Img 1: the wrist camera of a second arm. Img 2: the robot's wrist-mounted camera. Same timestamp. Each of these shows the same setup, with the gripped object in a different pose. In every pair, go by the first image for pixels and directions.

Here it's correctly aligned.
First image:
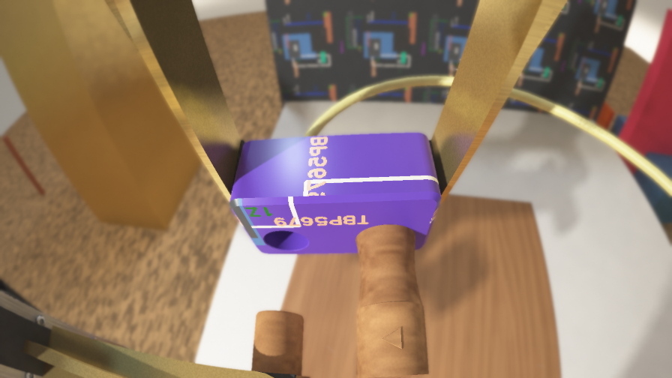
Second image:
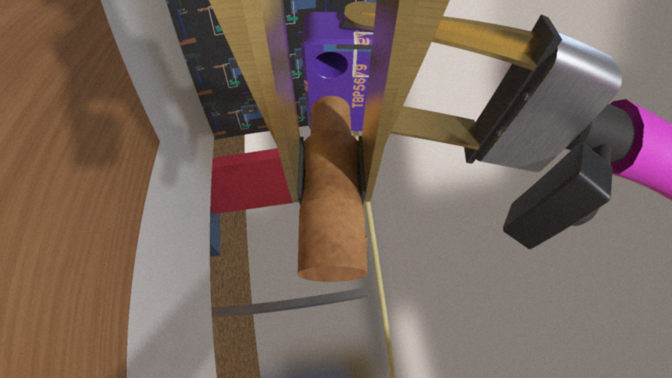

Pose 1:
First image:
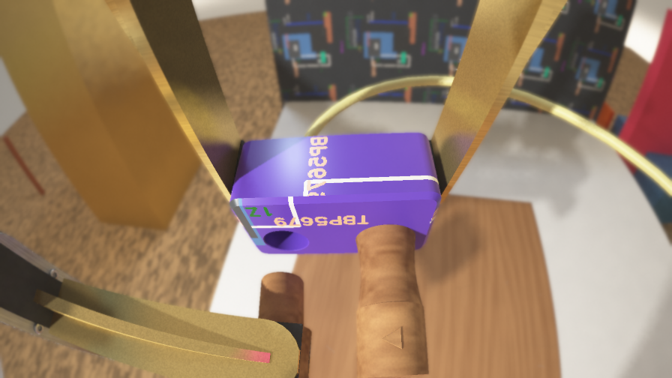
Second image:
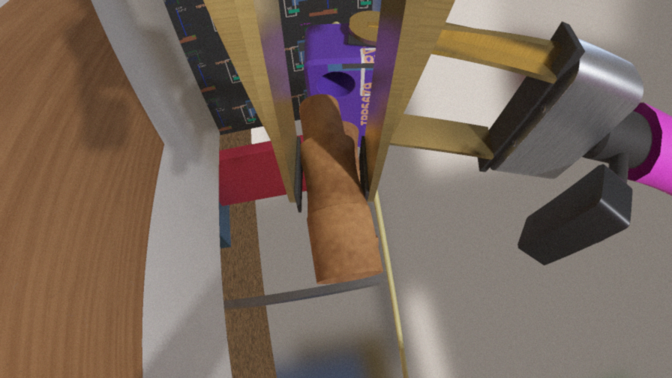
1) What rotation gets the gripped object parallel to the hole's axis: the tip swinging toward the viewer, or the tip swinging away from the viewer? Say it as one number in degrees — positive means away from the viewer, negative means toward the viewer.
-9
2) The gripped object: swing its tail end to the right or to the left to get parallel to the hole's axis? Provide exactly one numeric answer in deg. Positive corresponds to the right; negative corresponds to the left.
-2
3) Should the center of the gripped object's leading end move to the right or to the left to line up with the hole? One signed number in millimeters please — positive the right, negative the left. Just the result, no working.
+0.1
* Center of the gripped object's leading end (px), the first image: (282, 281)
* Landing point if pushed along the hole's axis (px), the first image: (285, 250)
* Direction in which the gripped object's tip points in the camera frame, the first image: [-0.05, -0.73, 0.69]
